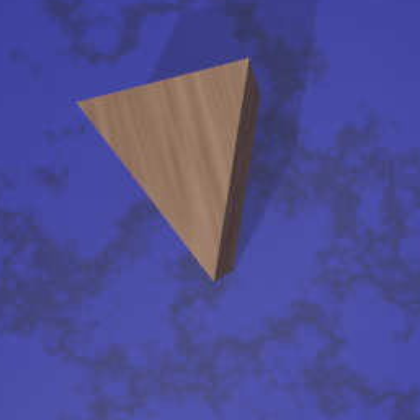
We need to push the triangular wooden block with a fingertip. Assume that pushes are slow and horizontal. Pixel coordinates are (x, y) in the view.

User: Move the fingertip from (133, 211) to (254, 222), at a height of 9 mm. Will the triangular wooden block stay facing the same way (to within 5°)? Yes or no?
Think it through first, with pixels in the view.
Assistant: In the view, it goes mostly right.
The center of mass is at (194, 157). Projected to the push's height, it's at (201, 162).
The push's line passes below the center of mass.
Pushing right, below the center of mass, turns it counterclockwise.
Answer: No
